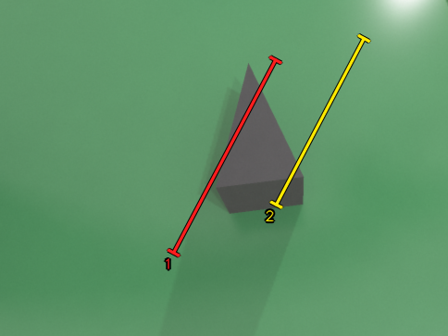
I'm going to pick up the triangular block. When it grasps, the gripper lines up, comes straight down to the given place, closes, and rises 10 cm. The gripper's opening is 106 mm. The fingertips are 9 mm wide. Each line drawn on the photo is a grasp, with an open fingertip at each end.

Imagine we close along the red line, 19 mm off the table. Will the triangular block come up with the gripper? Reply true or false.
true
